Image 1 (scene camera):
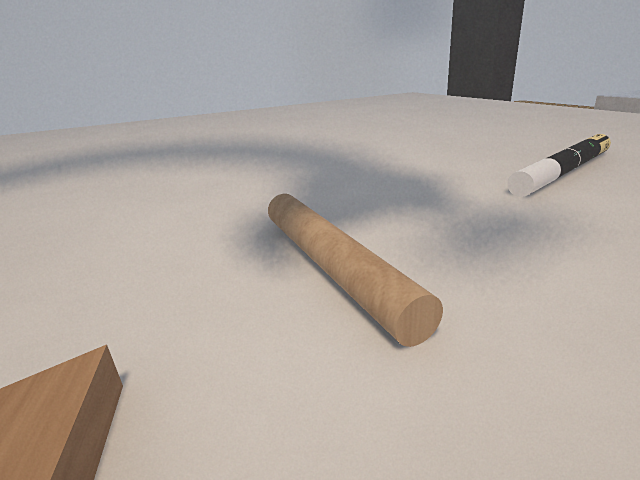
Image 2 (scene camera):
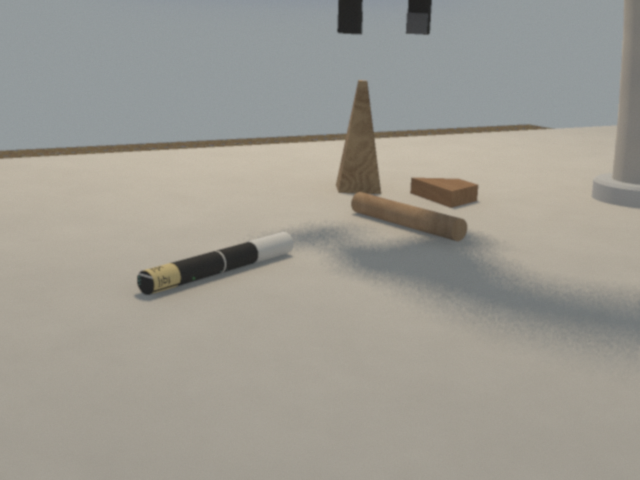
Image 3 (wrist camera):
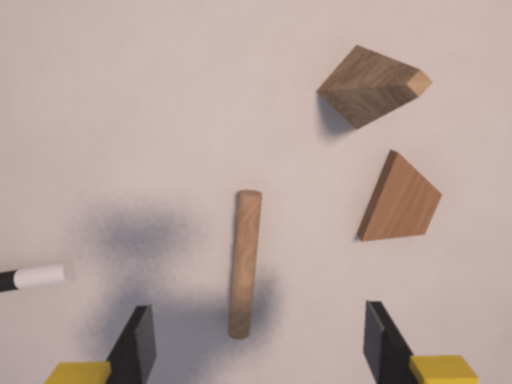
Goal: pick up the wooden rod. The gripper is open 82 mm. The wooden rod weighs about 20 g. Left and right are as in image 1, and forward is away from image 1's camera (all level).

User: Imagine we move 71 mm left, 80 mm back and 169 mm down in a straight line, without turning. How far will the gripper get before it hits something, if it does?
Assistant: About 168 mm
